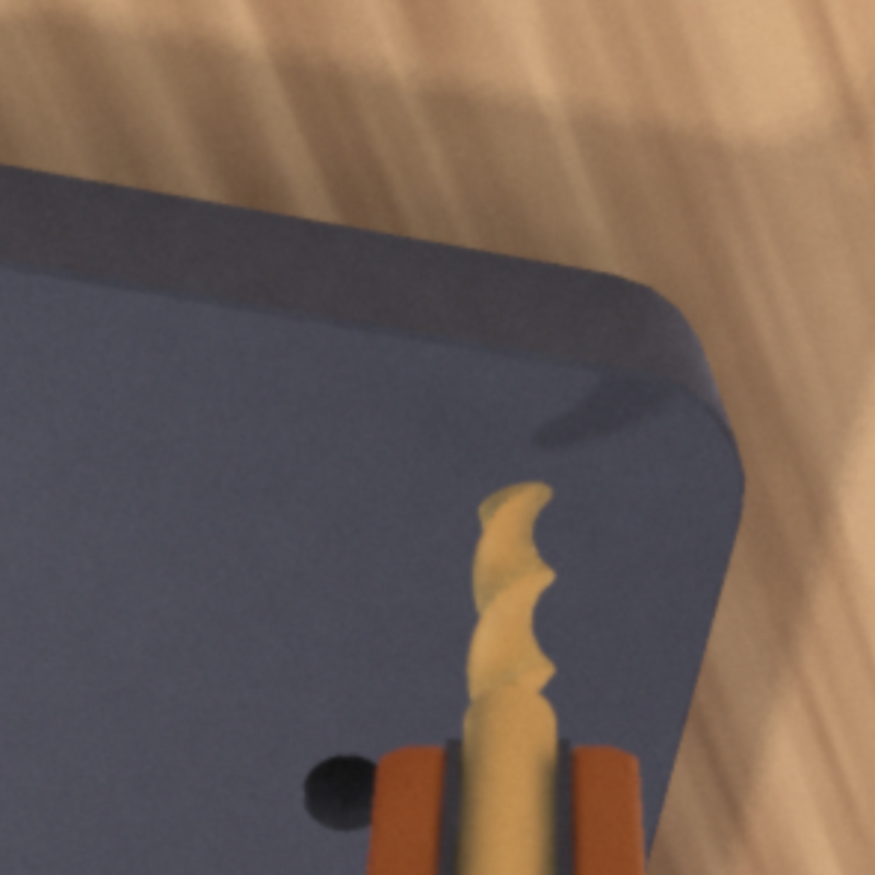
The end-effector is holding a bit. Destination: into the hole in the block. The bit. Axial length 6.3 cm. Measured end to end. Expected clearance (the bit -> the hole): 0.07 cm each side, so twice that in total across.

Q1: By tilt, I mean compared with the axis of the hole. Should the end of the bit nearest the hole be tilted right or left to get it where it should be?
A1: left
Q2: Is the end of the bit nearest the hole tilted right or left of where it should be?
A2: right
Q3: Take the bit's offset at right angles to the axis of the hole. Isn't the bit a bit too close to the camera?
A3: Yes
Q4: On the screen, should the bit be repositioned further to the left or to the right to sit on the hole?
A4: It should be repositioned further to the left.
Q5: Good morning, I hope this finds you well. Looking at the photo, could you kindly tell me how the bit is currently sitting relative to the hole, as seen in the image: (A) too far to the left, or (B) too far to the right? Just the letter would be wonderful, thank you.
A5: B
